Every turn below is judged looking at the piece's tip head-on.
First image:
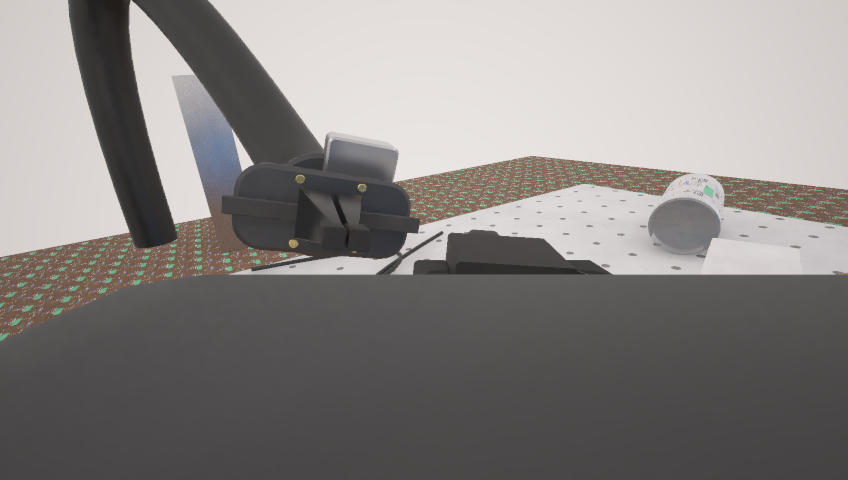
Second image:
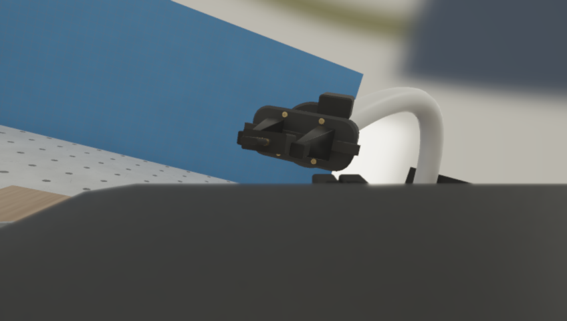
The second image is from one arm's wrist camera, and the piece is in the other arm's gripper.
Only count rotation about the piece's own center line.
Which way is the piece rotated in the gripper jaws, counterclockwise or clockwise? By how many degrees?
4° counterclockwise
